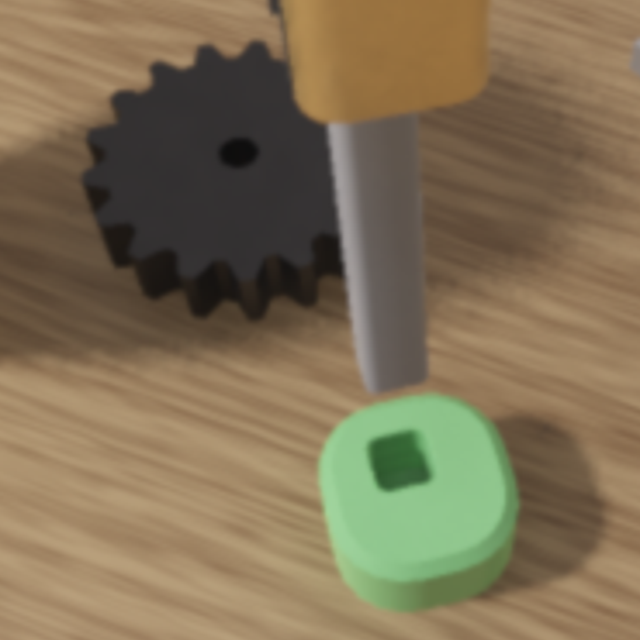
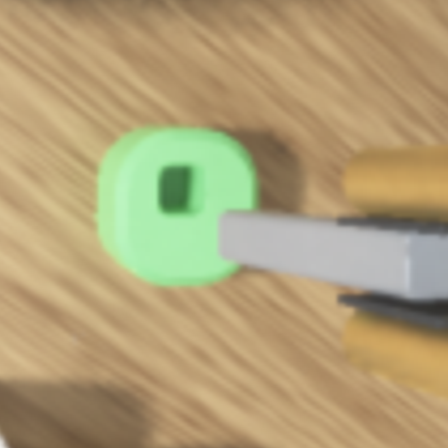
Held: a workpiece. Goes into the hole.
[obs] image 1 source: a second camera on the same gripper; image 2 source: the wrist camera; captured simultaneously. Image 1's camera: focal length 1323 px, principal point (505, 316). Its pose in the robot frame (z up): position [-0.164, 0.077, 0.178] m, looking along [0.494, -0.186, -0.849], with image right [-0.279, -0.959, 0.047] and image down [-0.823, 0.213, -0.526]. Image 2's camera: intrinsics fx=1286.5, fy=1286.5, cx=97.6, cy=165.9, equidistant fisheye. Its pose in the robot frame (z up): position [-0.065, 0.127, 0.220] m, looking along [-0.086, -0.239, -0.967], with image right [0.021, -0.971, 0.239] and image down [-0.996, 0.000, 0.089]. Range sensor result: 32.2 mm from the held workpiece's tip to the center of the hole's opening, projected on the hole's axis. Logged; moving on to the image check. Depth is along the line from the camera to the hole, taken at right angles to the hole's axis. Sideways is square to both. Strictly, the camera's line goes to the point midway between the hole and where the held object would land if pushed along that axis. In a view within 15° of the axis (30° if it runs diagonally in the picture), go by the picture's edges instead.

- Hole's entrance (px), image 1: (401, 459)
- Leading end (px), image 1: (392, 363)
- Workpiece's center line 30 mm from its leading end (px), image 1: (377, 186)
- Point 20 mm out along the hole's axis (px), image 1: (398, 389)
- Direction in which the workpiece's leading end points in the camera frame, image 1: [-0.02, 0.60, 0.80]
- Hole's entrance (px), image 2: (182, 190)
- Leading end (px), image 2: (241, 235)
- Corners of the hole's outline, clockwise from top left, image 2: (159, 165), (207, 165), (205, 214), (158, 215)
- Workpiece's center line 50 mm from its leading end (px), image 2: (398, 258)
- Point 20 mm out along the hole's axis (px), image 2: (222, 203)
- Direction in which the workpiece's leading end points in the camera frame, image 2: [-0.24, 0.00, 0.97]
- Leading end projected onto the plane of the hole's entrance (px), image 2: (175, 208)
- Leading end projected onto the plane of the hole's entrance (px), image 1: (398, 481)
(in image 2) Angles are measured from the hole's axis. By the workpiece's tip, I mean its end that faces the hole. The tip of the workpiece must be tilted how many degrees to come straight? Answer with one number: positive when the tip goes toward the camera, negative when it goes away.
+2°
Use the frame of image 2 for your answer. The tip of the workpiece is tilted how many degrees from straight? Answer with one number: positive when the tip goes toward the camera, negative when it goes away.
-2°
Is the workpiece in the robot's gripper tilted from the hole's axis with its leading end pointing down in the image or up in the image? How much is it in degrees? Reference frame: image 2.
Down, 5 degrees
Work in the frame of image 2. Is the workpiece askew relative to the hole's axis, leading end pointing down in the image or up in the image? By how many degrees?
Down, 5 degrees
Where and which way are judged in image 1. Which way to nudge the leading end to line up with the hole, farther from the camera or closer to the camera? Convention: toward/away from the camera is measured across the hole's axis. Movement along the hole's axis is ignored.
Farther
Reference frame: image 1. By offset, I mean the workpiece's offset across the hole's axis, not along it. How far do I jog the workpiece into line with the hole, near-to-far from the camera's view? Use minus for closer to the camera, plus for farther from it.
+3.3 mm
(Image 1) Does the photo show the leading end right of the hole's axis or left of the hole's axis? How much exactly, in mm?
Left, 0.6 mm
